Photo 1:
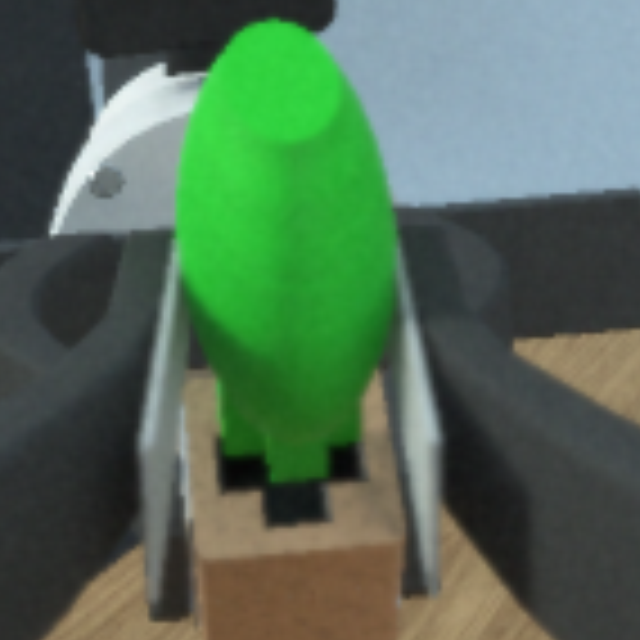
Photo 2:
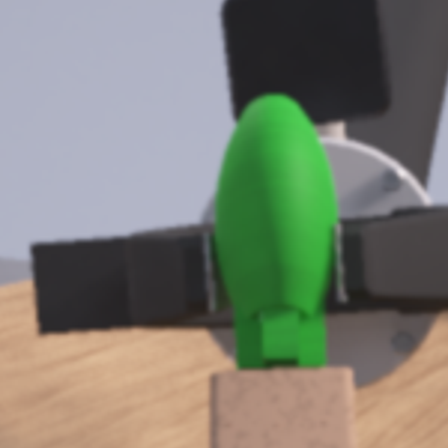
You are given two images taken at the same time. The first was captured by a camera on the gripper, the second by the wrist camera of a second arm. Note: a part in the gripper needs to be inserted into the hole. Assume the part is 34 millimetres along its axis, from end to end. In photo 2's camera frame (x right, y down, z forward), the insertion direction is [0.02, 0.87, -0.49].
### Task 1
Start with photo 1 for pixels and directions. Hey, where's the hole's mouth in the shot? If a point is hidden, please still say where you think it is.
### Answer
(290, 457)

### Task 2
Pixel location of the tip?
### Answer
(290, 429)

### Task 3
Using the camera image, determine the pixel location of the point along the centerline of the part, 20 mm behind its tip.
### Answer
(284, 235)

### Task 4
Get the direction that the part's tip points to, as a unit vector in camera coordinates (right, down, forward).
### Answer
[0.03, 0.82, 0.57]

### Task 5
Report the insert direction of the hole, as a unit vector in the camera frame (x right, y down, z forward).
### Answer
[0.02, 0.70, 0.72]

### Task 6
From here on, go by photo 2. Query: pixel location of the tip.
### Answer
(280, 371)

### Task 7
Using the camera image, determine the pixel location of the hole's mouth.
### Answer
(281, 402)

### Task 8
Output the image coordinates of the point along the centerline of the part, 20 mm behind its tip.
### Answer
(275, 221)

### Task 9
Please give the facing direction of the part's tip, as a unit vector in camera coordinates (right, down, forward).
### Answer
[0.03, 0.95, -0.32]

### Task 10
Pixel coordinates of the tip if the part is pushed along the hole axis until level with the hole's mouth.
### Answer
(281, 402)

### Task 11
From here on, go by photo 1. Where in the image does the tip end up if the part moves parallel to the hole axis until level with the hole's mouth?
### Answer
(290, 457)

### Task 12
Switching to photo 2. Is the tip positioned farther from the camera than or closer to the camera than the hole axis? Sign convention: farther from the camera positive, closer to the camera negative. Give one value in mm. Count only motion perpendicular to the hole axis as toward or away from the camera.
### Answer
-0.1

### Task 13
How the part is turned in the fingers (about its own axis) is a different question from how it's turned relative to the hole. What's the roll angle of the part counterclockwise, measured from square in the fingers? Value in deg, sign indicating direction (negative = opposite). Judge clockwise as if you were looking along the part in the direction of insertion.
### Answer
7

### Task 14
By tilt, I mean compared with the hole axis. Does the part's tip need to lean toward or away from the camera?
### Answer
It needs to lean toward the camera.

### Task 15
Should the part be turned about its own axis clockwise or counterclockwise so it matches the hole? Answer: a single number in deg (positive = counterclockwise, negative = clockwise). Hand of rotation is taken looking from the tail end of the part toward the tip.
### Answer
-1

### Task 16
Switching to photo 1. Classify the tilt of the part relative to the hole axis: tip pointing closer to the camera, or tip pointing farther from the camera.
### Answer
Closer

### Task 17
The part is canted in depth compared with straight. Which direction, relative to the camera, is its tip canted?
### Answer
Toward the camera
